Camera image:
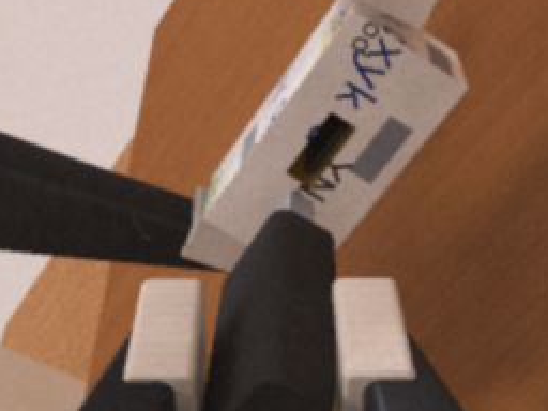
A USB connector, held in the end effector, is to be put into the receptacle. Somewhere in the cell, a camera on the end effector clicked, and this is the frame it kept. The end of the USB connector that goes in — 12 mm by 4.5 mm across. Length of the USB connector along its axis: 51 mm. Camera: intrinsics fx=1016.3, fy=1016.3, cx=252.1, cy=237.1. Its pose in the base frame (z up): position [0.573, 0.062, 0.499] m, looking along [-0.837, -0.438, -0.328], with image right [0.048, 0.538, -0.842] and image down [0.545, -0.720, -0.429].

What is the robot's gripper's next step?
Roll the USB connector 2° clockwise, as seen from its back end. Shift the USB connector 5 mm right and 10 mm towards the camera. Then guide it straight in.
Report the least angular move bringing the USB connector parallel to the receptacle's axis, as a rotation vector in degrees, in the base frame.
[0, 0, 0]
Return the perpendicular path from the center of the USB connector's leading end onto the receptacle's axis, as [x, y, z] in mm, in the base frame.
[-0.1, 11.3, 0.5]
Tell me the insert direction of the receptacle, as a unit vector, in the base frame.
[-0.99, 0.00, -0.13]
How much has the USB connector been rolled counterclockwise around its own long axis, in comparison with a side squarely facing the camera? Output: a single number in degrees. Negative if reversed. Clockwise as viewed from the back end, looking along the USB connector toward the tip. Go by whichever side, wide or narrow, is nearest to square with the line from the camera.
-27
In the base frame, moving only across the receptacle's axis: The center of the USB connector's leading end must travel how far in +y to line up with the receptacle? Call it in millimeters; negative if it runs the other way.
11
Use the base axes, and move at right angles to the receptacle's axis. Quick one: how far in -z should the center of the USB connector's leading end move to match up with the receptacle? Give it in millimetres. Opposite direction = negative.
0
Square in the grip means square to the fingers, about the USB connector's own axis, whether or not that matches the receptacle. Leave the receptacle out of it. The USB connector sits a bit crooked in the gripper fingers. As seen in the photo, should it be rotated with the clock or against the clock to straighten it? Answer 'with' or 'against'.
against
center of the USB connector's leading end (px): (281, 224)
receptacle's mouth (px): (320, 150)
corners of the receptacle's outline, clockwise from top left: (331, 110), (357, 128), (310, 188), (284, 172)
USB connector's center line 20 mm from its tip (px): (275, 294)
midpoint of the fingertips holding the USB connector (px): (268, 321)
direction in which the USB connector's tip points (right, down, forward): [0.06, -0.48, 0.87]
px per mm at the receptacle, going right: 6.6
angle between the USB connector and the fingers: 3°
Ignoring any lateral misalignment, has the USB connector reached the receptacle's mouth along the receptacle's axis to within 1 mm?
no
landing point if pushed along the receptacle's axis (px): (282, 206)
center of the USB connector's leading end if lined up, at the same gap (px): (320, 167)
